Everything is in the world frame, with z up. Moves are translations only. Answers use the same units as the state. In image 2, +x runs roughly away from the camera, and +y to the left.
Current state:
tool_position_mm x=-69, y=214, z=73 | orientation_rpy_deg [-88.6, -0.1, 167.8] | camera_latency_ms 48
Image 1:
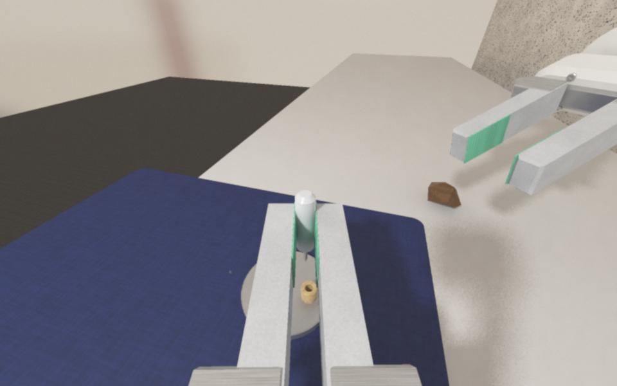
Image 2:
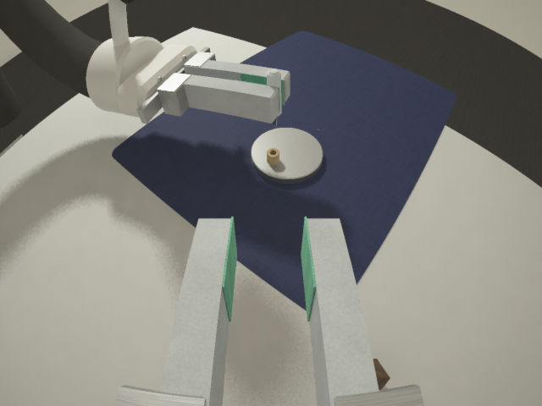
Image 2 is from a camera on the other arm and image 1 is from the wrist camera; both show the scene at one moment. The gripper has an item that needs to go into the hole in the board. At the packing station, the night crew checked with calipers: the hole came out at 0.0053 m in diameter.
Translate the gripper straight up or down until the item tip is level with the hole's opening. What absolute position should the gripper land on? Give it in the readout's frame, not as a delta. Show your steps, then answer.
Now at x=-69, y=214, z=73
Move by x=0, y=0, z=-25
x: -69 + 0 = -69
y: 214 + 0 = 214
z: 73 - 25 = 48
So: x=-69, y=214, z=48

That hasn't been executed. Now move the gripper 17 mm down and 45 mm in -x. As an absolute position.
x=-114, y=214, z=56
